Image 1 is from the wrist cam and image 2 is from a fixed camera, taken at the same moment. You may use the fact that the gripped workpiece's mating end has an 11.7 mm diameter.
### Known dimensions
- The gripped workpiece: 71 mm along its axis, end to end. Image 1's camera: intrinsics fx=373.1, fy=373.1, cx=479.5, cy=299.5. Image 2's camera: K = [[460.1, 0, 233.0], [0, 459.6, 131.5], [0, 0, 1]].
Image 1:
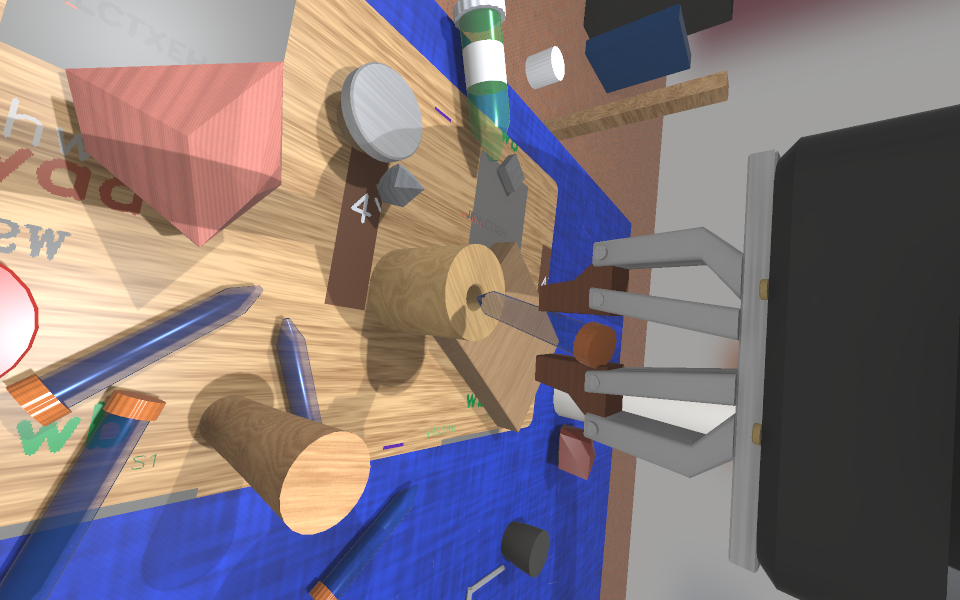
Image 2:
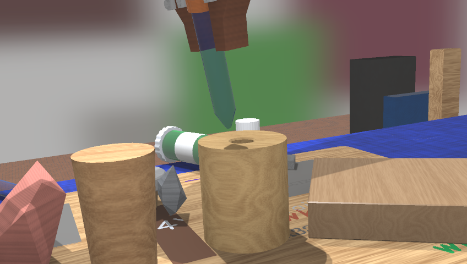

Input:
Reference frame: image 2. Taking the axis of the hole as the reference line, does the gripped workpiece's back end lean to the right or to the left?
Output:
Left
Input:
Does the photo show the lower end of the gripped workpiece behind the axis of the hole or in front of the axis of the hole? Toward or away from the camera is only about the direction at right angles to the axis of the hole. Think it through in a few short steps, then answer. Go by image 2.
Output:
Image 2: tip at x=228, y=127, hole at x=242, y=140
Image 1: tip at x=479, y=298, hole at x=475, y=298
Let g be the gap along the axis, d the offset away from image 2's camera, and s the offset to the right in image 2
s ≈ -7.1 mm
In image 2 it looks 7.4 mm out along the axis: 0.98 g + 0.21 d = 7.4
In image 1 it looks -0.1 mm across the axis (down is positive): -0.85 d + 0.53 s = -0.1
Solving: g = 8.5 mm, d = -4.3 mm
Answer: In front
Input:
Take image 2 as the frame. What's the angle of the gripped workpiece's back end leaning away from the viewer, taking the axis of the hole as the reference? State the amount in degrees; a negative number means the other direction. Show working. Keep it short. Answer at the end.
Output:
If it were straight, the gripped workpiece would be seen about 79° from end-on
It's seen about 61° from end-on
Its back end leans 79 - 61 = 18° toward the viewer, so its tip points away from the viewer
Answer: -18
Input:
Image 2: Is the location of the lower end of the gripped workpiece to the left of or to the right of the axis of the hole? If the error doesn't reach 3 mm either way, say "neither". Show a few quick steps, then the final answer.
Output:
Tip at x=228, y=127, hole at x=242, y=140
Gap along the axis ≈ 8.6 mm
Pushed straight in, it lands at x=229, y=142
Its miss has a component of 13.0 px to the left
Scale that way ≈ 1.83 px/mm
Offset = 13.0 / 1.83 = 7.1 mm
Answer: Left
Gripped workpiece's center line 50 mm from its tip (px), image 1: x=554, y=328
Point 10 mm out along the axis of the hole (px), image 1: x=491, y=299
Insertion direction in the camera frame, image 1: [-0.79, -0.04, 0.61]
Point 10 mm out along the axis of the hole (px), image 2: x=241, y=122
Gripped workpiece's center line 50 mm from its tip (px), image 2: x=209, y=39
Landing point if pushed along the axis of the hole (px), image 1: x=465, y=297
